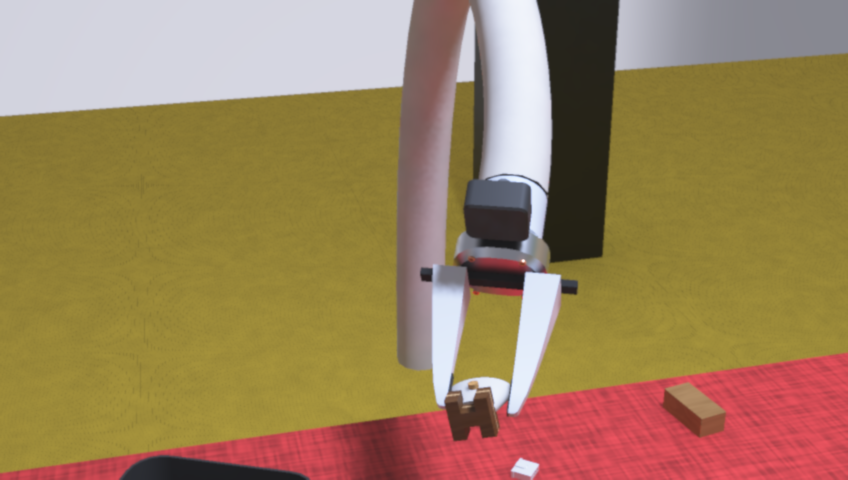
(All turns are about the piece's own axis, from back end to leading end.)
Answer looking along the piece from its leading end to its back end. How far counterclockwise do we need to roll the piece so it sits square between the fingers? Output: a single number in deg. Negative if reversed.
-14
